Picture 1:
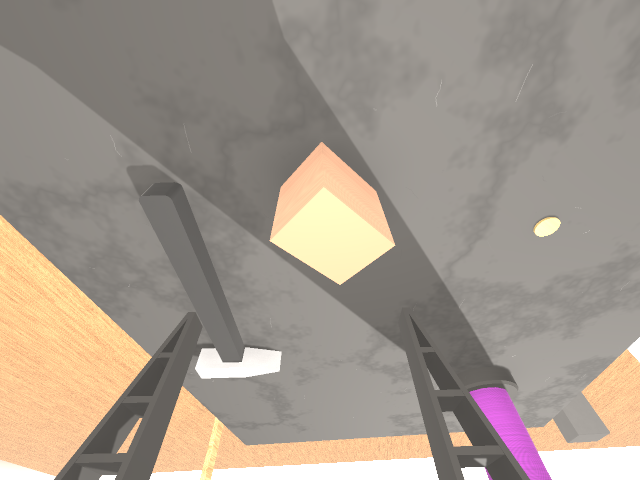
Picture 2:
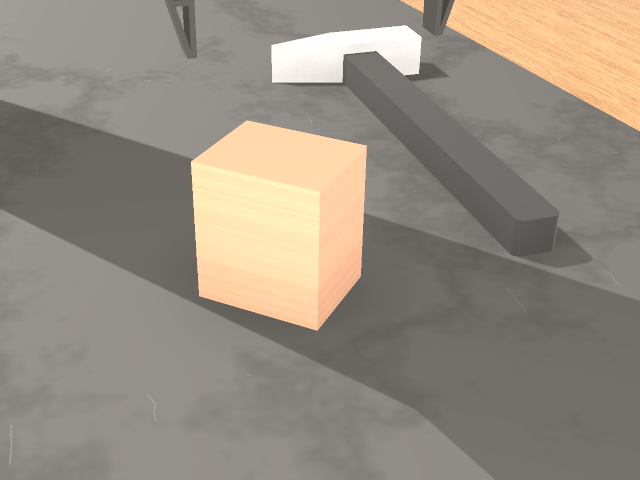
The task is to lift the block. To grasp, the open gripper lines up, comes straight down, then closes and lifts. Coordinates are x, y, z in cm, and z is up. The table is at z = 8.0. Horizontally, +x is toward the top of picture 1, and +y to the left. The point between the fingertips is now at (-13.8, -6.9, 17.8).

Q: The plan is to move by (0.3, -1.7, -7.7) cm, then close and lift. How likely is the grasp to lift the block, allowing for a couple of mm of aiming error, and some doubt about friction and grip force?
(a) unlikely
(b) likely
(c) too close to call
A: c
